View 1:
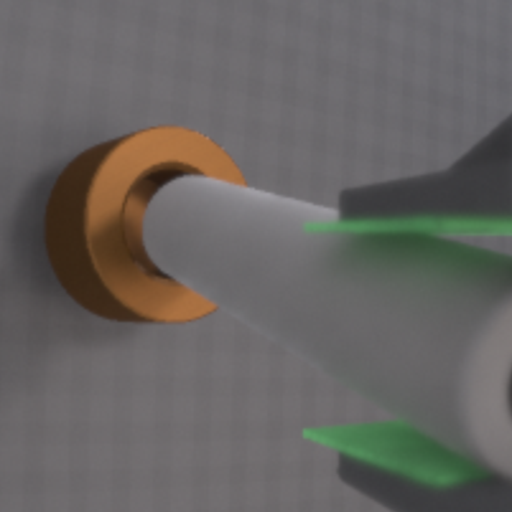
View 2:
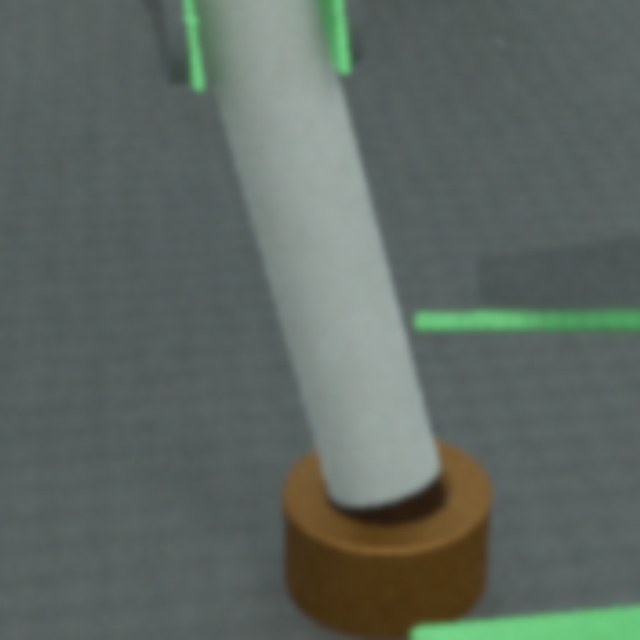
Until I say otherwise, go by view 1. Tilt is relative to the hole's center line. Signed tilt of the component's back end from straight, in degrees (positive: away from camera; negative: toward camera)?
-15.9°
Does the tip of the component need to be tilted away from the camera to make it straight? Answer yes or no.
no
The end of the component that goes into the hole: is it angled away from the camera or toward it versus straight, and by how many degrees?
Away from the camera, 15.9°
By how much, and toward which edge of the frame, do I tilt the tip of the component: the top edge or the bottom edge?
9.5° toward the bottom edge
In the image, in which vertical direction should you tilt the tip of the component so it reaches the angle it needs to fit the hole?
Down
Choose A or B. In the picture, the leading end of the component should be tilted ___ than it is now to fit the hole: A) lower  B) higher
A
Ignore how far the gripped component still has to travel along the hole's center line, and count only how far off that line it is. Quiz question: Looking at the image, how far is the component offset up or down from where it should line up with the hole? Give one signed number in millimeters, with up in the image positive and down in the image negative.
-1.1 mm
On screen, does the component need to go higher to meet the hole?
Yes
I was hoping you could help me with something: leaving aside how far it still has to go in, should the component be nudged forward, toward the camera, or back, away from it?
forward
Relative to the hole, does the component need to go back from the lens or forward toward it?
Forward toward the lens, 1.3 mm.
